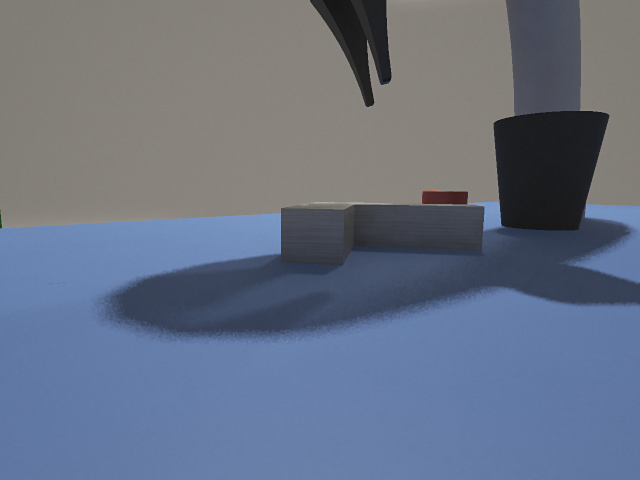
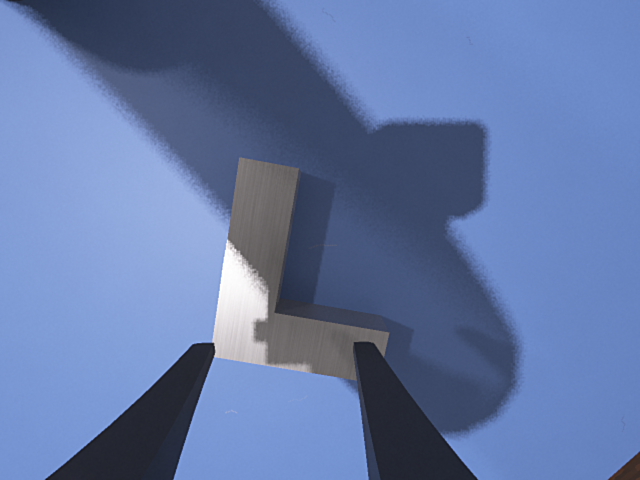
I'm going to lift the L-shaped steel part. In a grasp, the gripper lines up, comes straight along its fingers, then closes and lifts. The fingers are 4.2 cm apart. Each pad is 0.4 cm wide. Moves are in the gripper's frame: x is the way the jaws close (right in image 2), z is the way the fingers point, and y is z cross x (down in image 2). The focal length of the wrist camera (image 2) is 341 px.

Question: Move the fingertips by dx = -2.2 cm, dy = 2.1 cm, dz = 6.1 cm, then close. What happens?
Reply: It's held firmly, and lifts cleanly.

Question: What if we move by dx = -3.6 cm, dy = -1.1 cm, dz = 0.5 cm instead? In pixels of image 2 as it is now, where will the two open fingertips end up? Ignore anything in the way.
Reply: (95, 306) and (234, 306)

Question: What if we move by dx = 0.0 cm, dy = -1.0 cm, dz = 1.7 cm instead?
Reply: (224, 288) and (349, 288)

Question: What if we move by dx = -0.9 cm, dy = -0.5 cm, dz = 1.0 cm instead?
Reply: (192, 312) and (322, 312)
